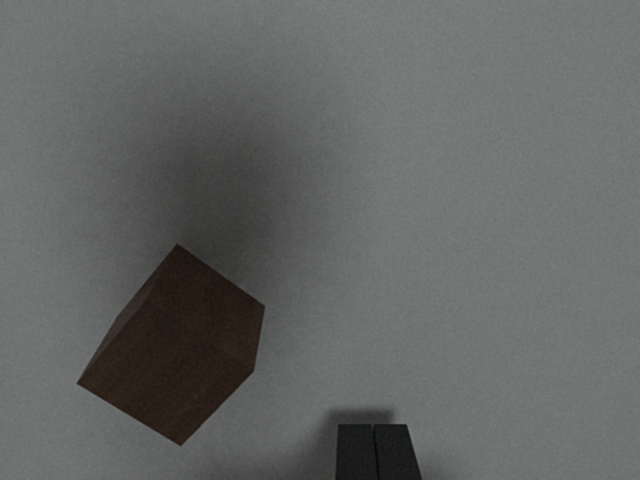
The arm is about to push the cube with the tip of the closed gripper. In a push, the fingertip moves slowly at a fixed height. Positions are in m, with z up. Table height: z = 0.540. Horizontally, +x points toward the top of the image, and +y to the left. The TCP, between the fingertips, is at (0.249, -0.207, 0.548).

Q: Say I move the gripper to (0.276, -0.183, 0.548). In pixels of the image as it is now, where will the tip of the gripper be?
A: (243, 325)

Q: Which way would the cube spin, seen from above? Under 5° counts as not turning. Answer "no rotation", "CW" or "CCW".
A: CCW
